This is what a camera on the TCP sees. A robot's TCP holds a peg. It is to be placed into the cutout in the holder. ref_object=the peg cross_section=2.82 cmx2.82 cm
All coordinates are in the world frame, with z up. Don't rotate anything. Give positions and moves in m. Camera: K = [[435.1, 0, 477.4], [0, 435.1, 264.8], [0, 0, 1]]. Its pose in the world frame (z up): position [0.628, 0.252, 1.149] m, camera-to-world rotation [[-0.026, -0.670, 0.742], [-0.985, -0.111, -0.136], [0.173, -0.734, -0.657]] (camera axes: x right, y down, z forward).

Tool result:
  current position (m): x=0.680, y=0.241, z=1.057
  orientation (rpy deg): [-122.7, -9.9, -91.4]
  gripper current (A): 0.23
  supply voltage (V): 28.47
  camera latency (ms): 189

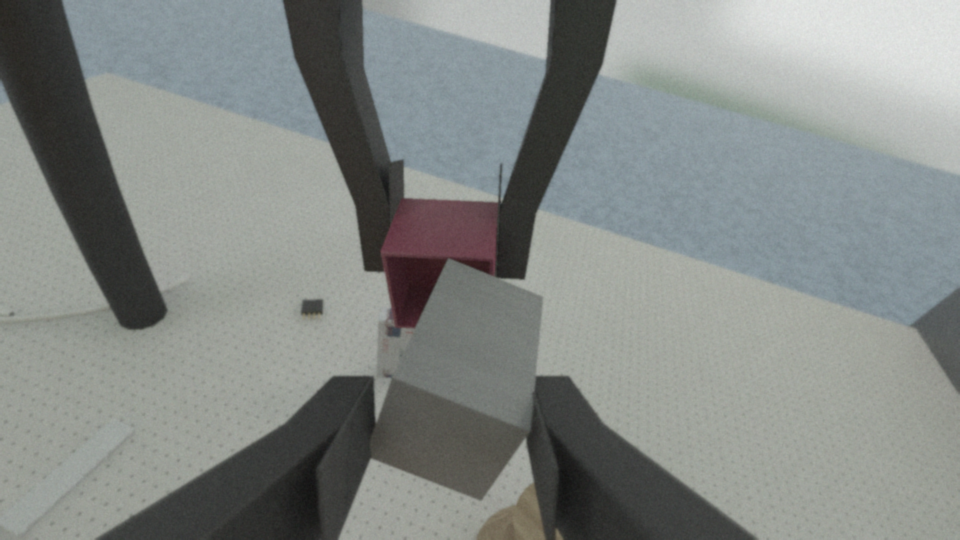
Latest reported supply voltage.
28.47 V
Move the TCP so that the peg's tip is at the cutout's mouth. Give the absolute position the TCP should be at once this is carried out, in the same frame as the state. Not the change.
x=0.687, y=0.253, z=1.055
